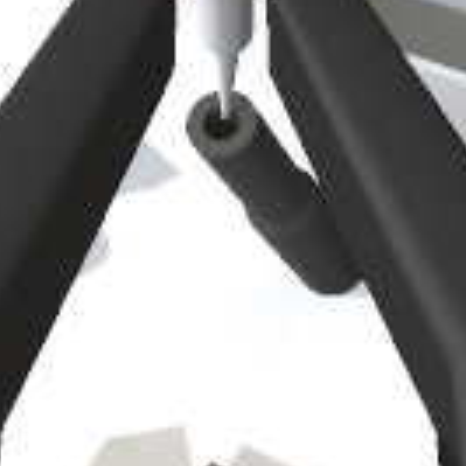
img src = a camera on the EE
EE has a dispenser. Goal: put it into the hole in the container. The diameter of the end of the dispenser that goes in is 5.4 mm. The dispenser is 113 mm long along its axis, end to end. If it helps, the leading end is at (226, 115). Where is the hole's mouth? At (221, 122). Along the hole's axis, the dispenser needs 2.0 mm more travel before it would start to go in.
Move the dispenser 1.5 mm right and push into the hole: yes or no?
No. That move goes the wrong way. Tilt the dispenser's back end 15.8° left and 3.3° up in the image, pivoting on its leading end. Shift the dispenser 1.5 mm left. Then push it straight in.
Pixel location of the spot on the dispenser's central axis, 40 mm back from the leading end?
(224, 29)
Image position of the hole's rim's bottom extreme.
(221, 140)
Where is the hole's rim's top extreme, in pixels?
(221, 105)
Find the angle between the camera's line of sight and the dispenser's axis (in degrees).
19.8°
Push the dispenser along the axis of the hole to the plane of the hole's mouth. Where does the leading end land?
(229, 119)
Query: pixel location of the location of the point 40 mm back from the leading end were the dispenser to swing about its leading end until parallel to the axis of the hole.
(155, 19)
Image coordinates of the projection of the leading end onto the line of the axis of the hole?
(218, 118)
